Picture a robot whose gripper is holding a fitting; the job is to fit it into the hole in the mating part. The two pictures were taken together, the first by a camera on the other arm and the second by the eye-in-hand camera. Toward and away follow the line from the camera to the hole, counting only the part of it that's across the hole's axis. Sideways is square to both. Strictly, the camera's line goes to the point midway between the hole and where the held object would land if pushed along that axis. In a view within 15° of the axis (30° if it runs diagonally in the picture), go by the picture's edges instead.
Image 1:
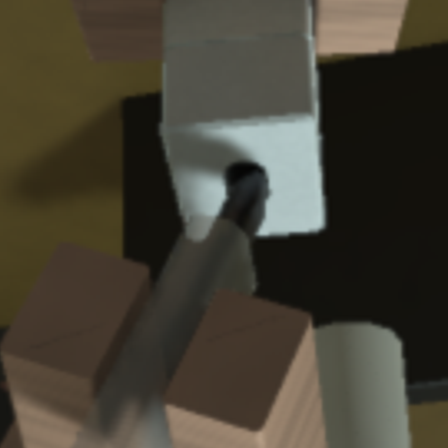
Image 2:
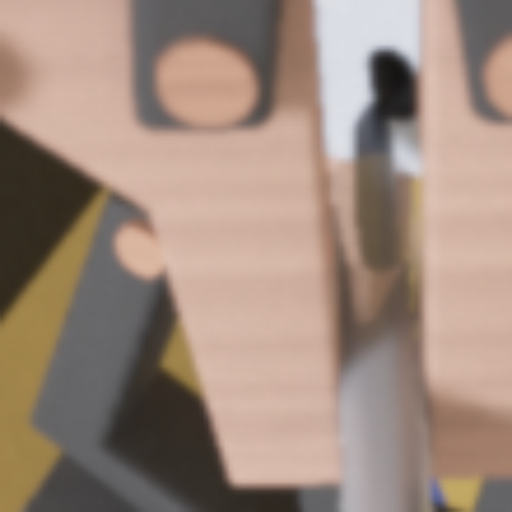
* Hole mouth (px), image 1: [246, 184]
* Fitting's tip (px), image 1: [259, 181]
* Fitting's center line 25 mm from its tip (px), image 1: [138, 422]
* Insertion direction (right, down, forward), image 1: [-0.01, -0.88, 0.48]
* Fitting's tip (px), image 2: [372, 115]
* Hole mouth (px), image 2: [393, 85]
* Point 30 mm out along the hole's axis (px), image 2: [225, 424]
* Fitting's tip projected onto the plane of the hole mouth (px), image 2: [379, 103]
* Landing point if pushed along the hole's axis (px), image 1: [259, 170]
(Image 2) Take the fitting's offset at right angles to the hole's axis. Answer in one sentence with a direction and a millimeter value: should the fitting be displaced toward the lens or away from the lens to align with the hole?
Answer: It should be displaced 2.0 mm toward the lens.
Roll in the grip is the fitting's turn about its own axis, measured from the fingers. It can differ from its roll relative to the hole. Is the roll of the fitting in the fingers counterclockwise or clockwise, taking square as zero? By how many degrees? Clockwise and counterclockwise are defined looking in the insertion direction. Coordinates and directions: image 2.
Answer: Counterclockwise, 6°
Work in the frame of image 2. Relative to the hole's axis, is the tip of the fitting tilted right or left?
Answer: Left
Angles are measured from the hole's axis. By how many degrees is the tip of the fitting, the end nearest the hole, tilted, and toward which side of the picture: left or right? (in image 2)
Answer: 21° to the left
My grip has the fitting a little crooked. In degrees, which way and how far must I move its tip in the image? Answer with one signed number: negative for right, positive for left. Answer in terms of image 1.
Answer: 22°
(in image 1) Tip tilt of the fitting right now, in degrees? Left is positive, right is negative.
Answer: -22°
